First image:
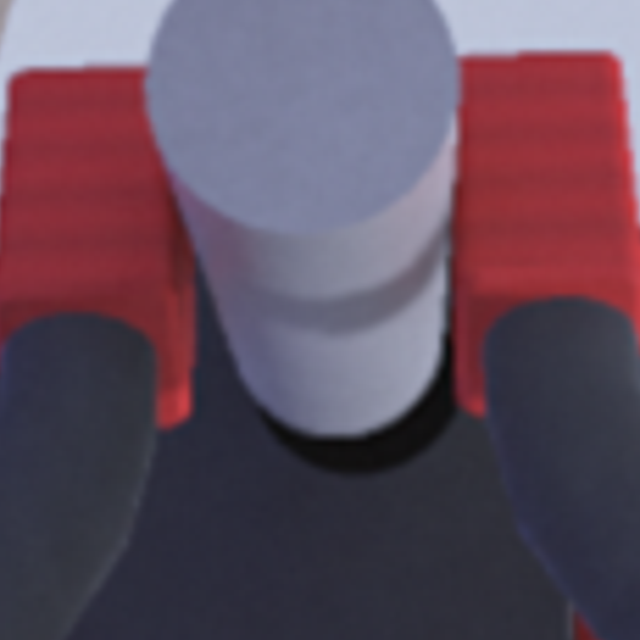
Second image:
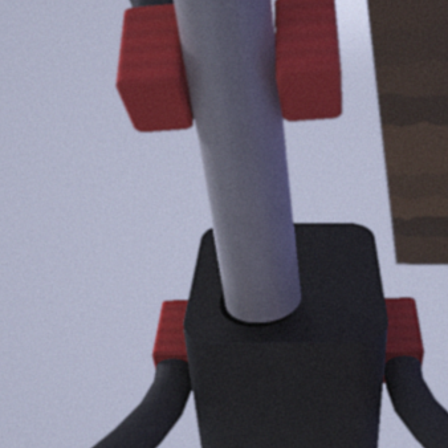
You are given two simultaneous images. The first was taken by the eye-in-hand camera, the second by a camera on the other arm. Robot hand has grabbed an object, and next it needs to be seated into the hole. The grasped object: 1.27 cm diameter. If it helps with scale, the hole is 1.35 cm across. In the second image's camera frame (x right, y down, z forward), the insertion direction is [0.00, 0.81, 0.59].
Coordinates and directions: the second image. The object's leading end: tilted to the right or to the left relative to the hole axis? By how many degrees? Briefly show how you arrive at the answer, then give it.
Leading end at [263, 299]
30 mm back along its center line: [241, 132]
If it were straight, that would be at [254, 137]
The difference has a component of 13.2 px to the left
At about 6.89 px/mm, that's 13.2 / 6.89 = 1.9 mm
Its back end leans asin(1.9 / 30) = 4° that way, so its leading end points to the right
Answer: 4 degrees right
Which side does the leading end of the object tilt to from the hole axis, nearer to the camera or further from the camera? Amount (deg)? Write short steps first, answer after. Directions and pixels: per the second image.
If it were straight, the object would be seen about 51° from end-on
It's seen about 55° from end-on
Its back end leans 55 - 51 = 4° further from the camera, so its leading end points nearer to the camera
Answer: 4 degrees nearer
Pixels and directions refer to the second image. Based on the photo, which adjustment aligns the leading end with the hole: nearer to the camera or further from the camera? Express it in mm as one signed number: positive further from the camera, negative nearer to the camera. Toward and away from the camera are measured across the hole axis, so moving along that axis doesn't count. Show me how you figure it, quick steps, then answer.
The second image: leading end at [263, 299], hole at [258, 301]
The first image: leading end at [336, 330], hole at [358, 366]
Let g be the gap along the axis, d the offset away from the second image's camera, and s the offset to the right in the second image
s ≈ 1.0 mm
In the second image it looks 0.3 mm out along the axis: 0.78 g + 0.63 d = 0.3
In the first image it looks 2.5 mm out along the axis: 0.23 g - 0.94 d + 0.26 s = 2.5
Solving: g = 1.9 mm, d = -1.9 mm
Answer: 1.9
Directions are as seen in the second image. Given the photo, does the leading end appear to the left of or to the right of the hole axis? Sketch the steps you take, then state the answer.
Leading end at [263, 299], hole at [258, 301]
Gap along the axis ≈ 2.0 mm
Pushed straight in, it lands at [264, 308]
Its miss has a component of 5.6 px to the right
Scale that way ≈ 5.81 px/mm
Offset = 5.6 / 5.81 = 1.0 mm
Answer: right
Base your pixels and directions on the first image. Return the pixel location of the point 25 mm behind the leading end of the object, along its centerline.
[326, 253]
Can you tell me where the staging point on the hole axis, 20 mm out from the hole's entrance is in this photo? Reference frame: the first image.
[327, 289]
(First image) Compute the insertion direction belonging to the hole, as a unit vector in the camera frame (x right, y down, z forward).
[0.07, 0.35, 0.94]
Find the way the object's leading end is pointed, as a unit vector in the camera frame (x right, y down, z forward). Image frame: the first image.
[0.00, 0.29, 0.96]
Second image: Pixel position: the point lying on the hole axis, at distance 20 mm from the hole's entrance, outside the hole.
[251, 202]
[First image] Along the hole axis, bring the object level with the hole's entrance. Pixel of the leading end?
[339, 337]
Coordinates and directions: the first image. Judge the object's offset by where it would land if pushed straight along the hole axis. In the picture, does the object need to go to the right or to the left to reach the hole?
It needs to go to the right.
